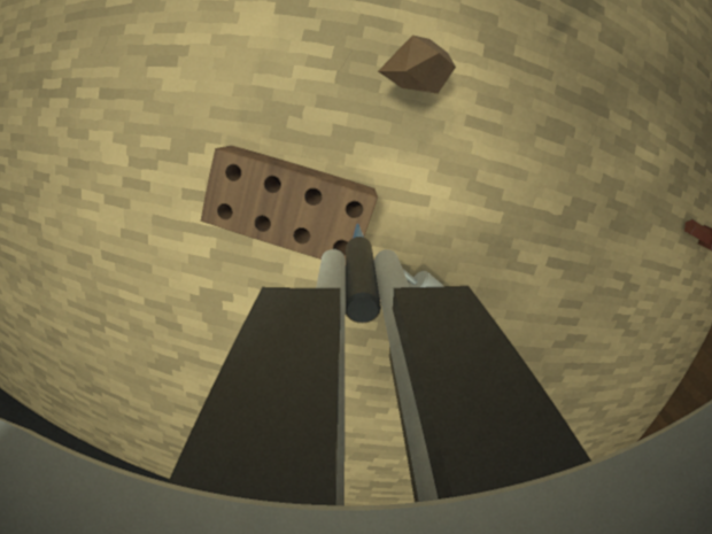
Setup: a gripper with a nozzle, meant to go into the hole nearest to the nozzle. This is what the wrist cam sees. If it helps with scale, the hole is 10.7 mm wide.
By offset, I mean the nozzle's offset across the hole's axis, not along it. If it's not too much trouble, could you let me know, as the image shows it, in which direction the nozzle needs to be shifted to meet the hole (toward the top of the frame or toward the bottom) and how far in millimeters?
Toward the bottom of the frame, 2 mm
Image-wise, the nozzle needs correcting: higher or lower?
Lower
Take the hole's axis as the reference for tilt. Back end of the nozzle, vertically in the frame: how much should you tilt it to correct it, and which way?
2°, up
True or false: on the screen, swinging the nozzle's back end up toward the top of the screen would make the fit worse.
False
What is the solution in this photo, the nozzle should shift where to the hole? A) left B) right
A
